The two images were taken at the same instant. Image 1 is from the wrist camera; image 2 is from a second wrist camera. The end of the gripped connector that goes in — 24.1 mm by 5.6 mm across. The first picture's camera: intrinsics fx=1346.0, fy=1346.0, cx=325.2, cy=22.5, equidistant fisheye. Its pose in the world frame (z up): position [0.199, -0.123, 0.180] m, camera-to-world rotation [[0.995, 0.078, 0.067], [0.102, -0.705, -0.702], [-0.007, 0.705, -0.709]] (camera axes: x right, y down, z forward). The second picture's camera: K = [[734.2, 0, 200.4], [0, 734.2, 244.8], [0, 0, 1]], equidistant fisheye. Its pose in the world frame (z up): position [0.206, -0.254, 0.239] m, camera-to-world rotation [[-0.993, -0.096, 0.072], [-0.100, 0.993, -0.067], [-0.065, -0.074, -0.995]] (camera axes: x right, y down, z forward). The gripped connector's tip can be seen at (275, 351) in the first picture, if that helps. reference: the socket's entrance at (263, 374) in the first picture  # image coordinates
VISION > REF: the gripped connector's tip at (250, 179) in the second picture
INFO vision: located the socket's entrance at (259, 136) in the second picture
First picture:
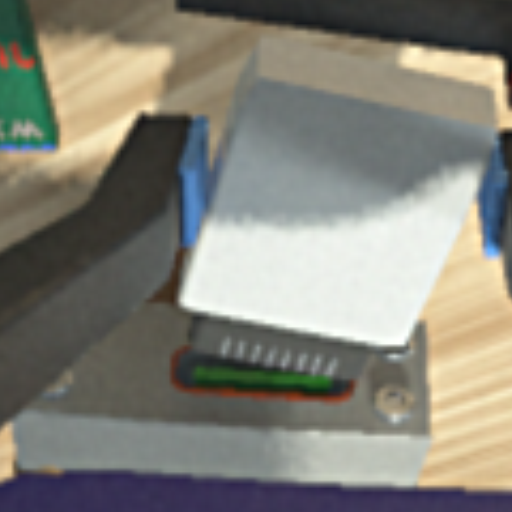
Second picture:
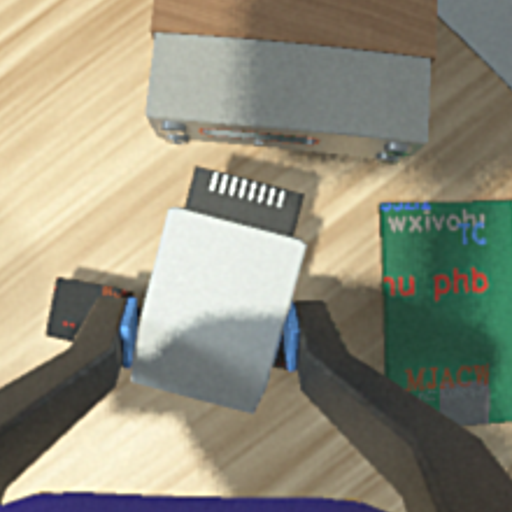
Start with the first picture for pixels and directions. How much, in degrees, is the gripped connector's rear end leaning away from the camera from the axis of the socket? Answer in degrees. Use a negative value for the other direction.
9
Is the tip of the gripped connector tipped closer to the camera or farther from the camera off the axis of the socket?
Closer
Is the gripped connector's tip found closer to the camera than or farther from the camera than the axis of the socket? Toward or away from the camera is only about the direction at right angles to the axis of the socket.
Closer
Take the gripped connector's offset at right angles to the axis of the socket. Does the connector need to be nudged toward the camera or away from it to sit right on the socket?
Away from it
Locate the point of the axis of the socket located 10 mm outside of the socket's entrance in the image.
(267, 338)
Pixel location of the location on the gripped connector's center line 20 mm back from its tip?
(313, 253)
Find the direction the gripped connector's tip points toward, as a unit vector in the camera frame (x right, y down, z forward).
[-0.26, 0.78, 0.57]
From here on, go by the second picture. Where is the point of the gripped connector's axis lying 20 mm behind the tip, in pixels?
(226, 269)
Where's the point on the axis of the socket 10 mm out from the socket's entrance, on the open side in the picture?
(255, 181)
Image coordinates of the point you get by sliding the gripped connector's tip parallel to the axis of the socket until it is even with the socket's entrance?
(254, 133)
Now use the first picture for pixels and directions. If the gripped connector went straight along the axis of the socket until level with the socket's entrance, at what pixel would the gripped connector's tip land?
(270, 388)
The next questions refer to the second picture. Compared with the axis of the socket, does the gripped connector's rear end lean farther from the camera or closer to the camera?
Farther
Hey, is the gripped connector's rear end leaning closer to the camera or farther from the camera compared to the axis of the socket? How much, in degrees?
9 degrees farther
